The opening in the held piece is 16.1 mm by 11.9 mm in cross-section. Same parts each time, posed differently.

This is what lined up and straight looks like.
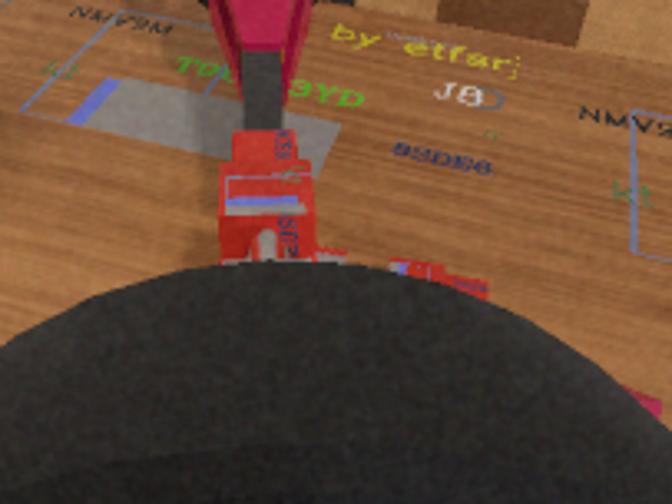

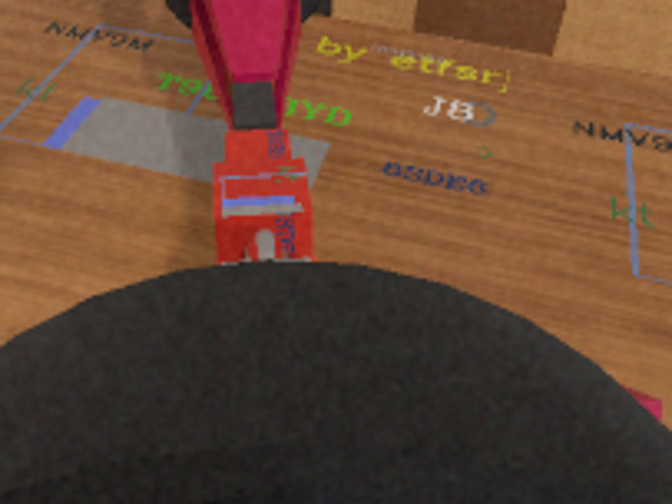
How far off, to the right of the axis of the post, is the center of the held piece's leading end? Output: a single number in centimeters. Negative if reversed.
0.0

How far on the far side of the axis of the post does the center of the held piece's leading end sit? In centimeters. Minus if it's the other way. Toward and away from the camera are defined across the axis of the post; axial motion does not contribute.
0.0

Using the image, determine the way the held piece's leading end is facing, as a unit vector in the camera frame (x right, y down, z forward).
[-0.04, -0.56, 0.83]

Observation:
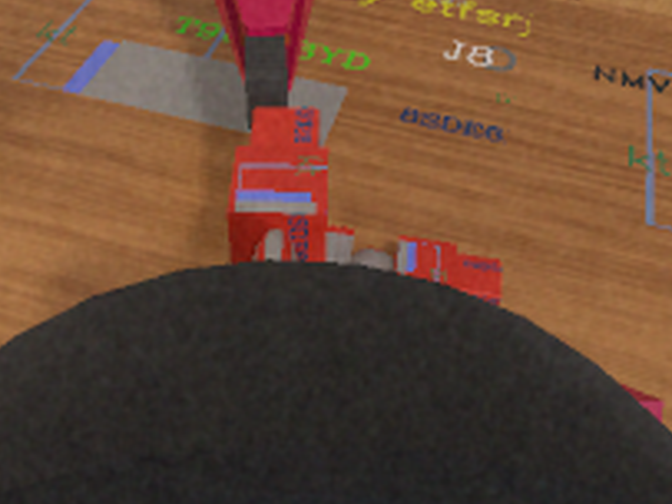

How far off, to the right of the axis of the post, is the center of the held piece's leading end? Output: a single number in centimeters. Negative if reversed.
0.4

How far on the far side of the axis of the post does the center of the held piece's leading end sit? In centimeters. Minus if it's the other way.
0.0

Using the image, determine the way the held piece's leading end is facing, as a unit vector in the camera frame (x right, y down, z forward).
[0.08, -0.67, 0.74]

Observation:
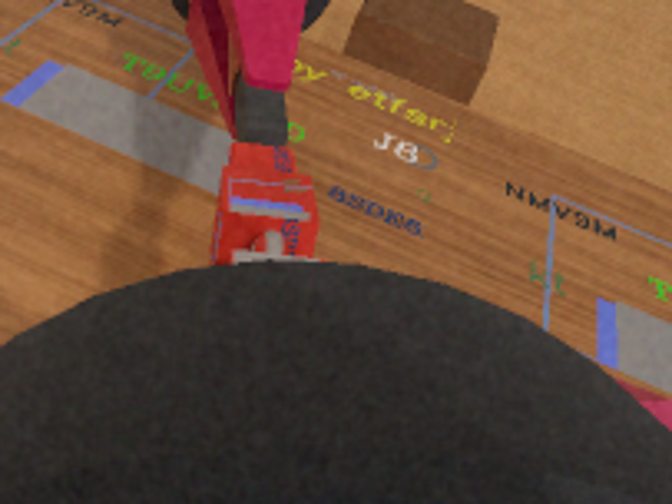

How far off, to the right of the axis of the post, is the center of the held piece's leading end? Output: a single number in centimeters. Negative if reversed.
-0.2

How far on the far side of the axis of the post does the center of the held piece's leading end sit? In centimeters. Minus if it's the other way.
-0.1

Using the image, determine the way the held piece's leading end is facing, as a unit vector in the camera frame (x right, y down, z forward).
[-0.04, -0.48, 0.88]

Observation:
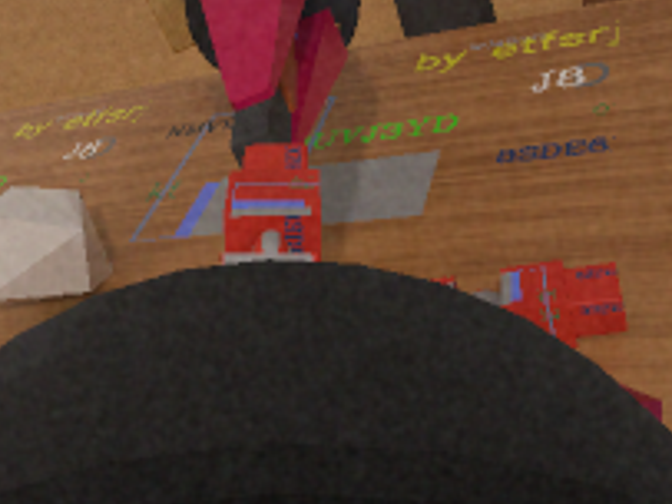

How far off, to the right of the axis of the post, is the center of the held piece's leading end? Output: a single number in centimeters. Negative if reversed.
0.4

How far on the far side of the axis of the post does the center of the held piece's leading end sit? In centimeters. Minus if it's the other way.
-0.2

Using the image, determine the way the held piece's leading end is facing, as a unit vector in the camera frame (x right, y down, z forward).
[0.04, -0.48, 0.88]

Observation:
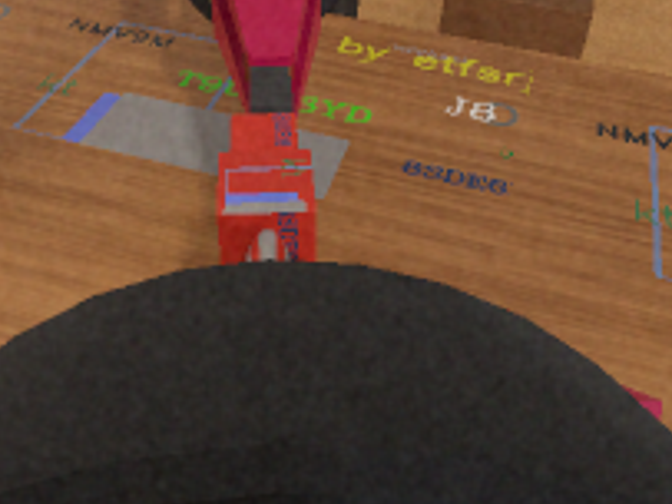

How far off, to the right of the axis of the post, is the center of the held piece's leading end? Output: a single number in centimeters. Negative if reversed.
-0.2

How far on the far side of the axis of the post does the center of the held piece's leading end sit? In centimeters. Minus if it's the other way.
-0.1

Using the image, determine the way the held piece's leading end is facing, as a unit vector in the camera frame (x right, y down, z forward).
[-0.02, -0.64, 0.77]

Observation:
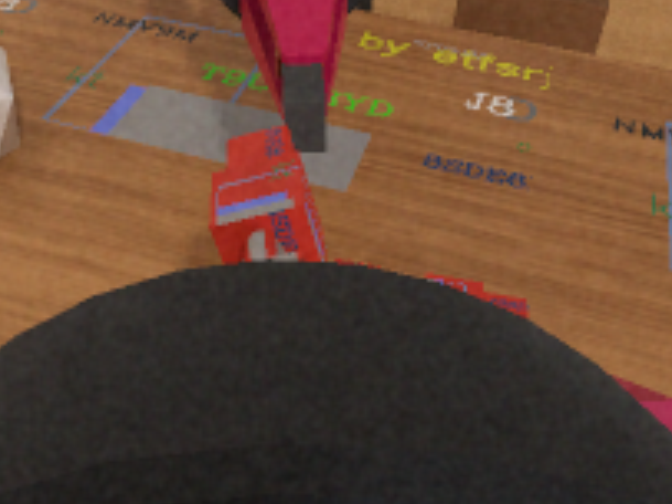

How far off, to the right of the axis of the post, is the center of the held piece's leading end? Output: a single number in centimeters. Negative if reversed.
-1.0

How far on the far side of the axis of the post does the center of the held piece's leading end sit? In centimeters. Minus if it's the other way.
0.0

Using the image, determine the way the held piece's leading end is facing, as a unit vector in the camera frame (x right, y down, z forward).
[-0.01, -0.55, 0.83]

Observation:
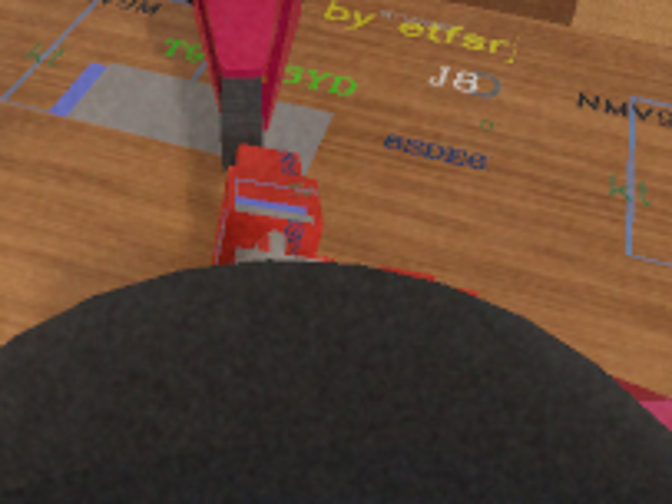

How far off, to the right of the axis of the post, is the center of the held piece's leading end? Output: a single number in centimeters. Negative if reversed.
0.5

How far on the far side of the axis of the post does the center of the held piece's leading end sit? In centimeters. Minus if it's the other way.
0.2

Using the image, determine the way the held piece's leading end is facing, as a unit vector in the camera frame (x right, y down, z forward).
[-0.02, -0.46, 0.89]
